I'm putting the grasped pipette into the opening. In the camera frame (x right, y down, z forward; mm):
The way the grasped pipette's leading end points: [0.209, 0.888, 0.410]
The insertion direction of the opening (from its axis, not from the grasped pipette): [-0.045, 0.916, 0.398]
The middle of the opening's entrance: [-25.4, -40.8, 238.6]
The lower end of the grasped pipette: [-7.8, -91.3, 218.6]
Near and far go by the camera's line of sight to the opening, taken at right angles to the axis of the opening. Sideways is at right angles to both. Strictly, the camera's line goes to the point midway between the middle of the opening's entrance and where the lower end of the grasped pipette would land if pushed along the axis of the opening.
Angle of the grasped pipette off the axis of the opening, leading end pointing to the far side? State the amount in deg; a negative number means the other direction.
+0.4
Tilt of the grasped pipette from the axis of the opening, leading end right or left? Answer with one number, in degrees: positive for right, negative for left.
+14.7
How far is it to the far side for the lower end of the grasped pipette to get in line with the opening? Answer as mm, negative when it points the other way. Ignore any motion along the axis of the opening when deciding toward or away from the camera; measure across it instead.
-1
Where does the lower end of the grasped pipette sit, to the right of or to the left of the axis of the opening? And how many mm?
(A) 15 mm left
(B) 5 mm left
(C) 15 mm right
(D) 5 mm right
C
